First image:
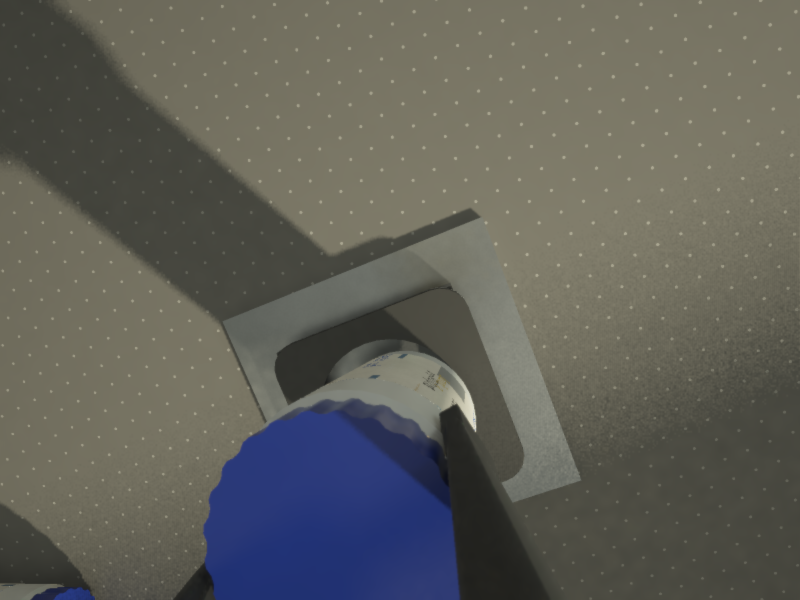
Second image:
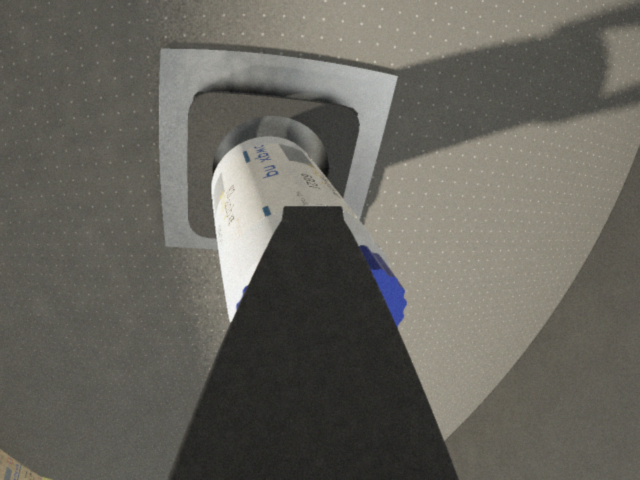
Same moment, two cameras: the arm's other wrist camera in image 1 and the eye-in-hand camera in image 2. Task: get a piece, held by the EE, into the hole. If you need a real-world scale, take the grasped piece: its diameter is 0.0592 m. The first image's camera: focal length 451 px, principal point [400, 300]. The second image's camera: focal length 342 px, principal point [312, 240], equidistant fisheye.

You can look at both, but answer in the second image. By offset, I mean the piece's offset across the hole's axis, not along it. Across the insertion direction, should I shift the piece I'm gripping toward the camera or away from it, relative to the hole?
I should shift it toward the camera.
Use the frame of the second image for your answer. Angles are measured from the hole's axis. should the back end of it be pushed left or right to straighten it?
left
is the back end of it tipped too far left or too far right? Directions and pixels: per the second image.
right
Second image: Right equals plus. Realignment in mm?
4.0 mm
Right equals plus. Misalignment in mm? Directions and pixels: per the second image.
-4.0 mm
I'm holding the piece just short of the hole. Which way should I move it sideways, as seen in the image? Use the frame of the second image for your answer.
Right.
